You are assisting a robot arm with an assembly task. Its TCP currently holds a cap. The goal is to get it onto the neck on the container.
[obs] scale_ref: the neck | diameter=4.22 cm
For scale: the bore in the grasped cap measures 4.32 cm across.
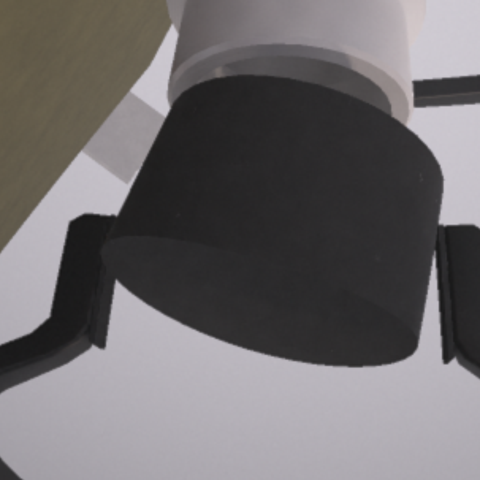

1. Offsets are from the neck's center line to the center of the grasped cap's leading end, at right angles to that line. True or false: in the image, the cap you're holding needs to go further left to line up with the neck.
True
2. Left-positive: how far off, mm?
-2.3 mm
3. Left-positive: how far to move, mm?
2.3 mm
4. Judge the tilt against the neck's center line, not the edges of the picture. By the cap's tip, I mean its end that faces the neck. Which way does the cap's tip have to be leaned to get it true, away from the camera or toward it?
Toward
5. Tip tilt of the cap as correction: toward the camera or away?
As correction, the tip should be tilted 4° toward the camera.
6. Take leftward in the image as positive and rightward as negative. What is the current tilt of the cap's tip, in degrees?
-13°
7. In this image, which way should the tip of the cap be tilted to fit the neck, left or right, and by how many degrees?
Left, 13 degrees
